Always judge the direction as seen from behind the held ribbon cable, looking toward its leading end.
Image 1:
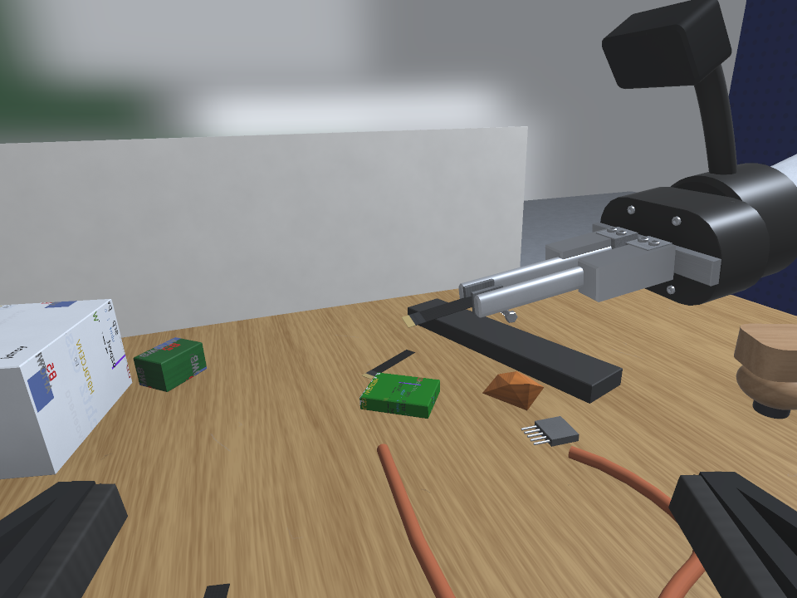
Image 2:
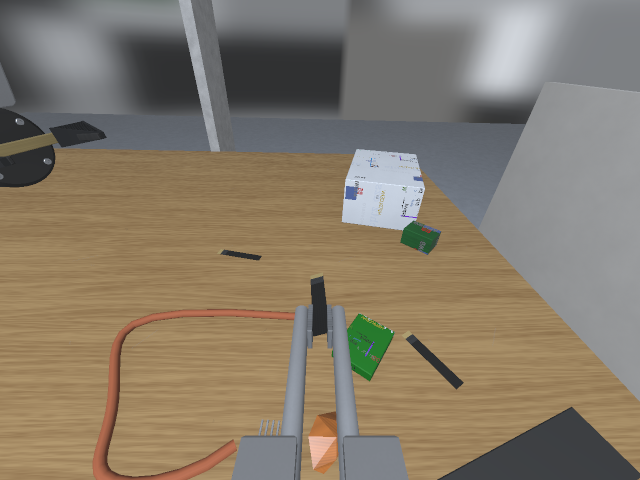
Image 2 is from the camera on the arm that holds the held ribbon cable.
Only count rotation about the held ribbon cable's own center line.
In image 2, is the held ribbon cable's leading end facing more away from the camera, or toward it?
away

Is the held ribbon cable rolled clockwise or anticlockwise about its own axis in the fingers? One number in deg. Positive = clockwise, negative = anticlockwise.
-16

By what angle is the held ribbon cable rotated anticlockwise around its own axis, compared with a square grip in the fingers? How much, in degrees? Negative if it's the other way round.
16
